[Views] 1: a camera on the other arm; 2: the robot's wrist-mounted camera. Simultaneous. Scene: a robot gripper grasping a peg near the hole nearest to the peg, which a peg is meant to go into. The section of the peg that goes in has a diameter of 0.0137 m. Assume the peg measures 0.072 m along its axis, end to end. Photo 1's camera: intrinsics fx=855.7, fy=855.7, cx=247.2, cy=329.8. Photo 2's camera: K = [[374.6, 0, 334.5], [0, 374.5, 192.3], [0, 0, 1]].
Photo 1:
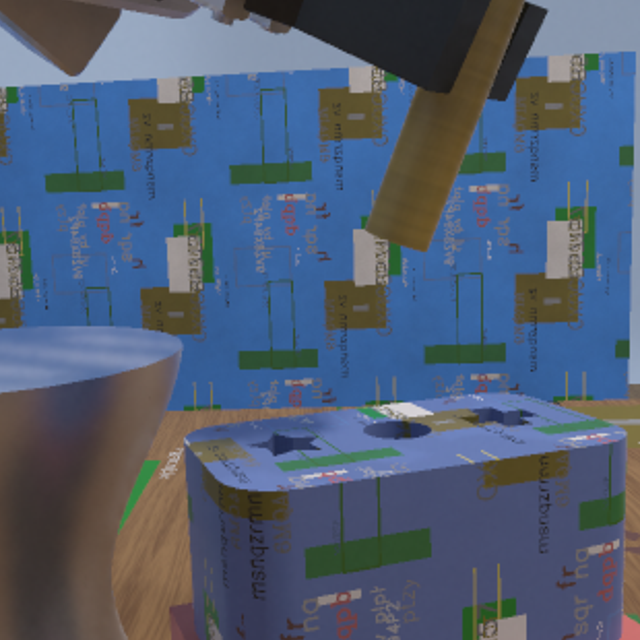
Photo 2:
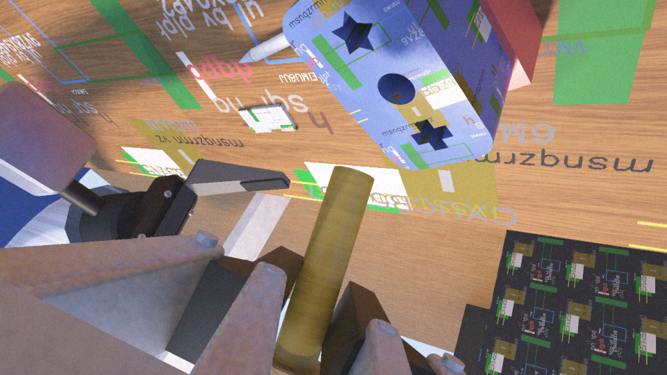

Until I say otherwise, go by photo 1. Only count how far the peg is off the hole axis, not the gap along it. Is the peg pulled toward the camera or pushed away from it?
pulled
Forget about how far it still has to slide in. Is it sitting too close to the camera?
Yes
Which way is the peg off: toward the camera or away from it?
Toward the camera, 0.6 mm.
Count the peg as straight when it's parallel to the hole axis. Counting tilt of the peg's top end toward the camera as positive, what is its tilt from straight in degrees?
3°
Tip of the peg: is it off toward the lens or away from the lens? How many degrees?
Away from the lens, 3°
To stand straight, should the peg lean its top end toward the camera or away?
away
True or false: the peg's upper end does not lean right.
false
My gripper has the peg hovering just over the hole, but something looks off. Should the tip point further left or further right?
Further right.
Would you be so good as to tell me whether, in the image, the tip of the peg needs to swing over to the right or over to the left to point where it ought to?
It needs to swing 22° over to the right.
